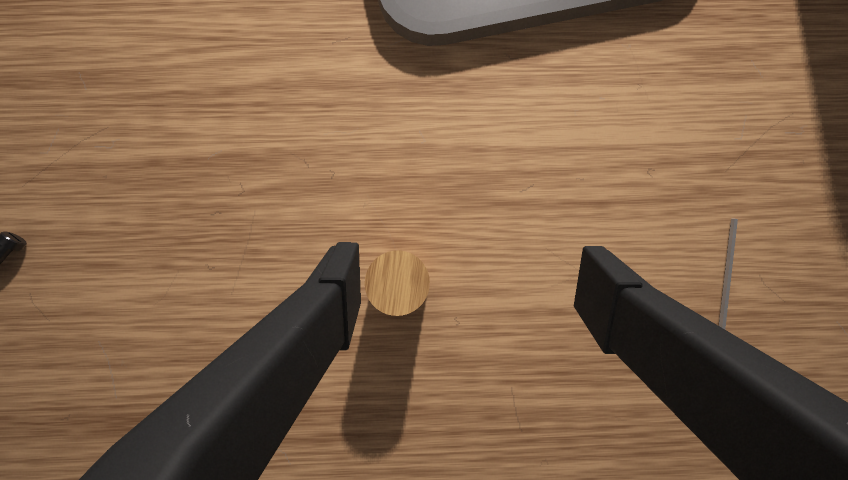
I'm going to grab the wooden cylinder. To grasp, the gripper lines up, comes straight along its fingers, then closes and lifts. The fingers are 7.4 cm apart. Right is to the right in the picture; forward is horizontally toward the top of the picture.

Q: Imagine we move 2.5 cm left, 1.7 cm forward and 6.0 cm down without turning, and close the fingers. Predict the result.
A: It's held firmly, and lifts cleanly.

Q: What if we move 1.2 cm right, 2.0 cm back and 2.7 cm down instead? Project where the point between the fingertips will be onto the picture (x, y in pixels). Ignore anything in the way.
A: (492, 332)

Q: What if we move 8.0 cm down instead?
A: (451, 287)

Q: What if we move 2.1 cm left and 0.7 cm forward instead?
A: (406, 255)

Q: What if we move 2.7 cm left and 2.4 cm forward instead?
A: (391, 206)

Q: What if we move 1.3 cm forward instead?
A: (468, 238)

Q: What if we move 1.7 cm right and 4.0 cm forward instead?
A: (515, 162)

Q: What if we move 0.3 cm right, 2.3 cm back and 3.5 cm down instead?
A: (467, 338)
